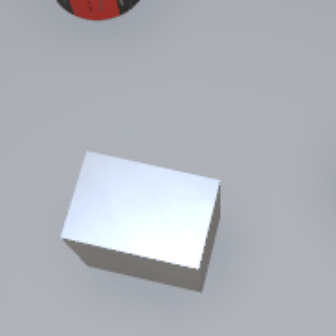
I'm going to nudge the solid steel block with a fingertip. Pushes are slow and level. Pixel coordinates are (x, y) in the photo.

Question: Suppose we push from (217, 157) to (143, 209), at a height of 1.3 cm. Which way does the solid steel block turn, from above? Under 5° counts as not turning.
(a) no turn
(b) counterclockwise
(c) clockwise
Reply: b

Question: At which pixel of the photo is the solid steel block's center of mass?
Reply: (148, 226)
